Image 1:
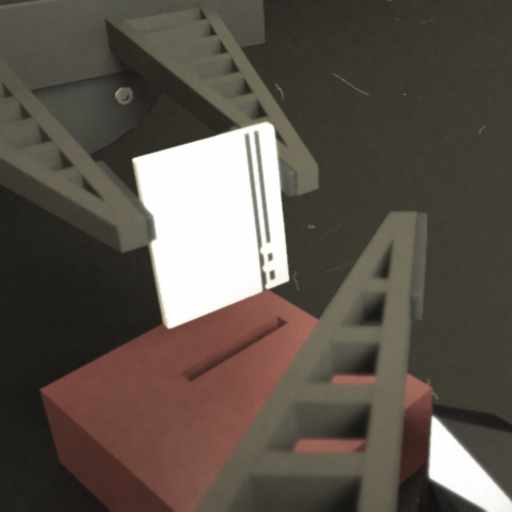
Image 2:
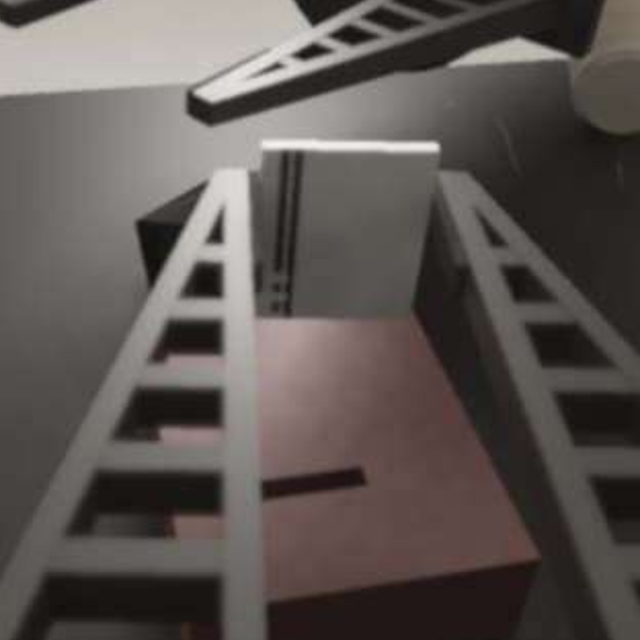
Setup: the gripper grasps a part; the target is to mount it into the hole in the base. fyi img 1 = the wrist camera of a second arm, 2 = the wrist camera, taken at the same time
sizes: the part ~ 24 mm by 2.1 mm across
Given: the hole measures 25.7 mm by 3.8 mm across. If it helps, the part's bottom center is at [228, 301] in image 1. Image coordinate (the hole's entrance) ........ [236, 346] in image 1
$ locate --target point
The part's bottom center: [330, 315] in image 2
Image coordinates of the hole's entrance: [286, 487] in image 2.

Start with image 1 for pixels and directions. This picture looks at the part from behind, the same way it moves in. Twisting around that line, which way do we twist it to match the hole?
Counterclockwise.
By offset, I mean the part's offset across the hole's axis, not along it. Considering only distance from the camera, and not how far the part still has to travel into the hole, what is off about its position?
It is too close to the camera
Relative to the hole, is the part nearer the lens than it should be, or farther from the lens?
Nearer
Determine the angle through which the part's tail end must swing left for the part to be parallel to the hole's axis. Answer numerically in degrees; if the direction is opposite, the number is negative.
-1.1
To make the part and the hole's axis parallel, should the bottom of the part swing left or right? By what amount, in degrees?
Left, 1.1°
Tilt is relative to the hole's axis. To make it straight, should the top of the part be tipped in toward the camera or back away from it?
It should be tipped 2.5 degrees in toward the camera.
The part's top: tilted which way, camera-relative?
Away from the camera.
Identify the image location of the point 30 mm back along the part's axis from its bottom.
[207, 152]
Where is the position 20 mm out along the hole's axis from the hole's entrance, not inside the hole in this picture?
[227, 269]
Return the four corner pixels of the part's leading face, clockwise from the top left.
[163, 323], [283, 276], [288, 281], [168, 329]
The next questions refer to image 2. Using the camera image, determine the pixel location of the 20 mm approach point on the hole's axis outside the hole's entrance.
[293, 396]
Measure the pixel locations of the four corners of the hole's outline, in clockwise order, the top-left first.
[202, 488], [361, 466], [368, 485], [206, 508]
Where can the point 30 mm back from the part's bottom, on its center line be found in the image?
[348, 157]
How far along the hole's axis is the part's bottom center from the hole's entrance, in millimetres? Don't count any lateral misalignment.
23.0 mm
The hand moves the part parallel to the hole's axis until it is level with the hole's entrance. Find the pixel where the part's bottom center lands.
[320, 418]
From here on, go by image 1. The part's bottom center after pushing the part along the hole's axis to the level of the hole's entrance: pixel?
[240, 395]
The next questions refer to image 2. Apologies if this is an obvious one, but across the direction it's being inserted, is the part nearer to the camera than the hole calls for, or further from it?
further
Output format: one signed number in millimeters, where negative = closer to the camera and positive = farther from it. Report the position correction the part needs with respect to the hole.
-14.7
